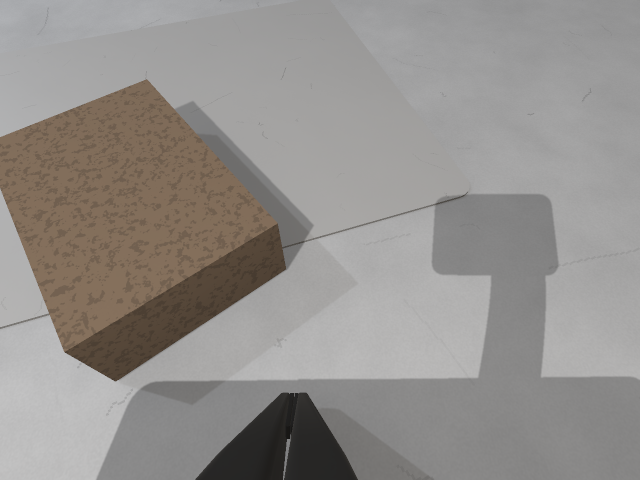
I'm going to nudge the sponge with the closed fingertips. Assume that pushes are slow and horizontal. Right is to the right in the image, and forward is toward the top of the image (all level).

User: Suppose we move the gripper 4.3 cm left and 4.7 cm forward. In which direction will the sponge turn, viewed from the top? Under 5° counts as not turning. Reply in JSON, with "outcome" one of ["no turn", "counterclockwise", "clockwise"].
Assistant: {"outcome": "no turn"}

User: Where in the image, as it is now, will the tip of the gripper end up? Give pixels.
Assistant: (182, 263)

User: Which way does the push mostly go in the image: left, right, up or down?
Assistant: up

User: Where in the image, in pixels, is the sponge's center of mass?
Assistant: (133, 206)
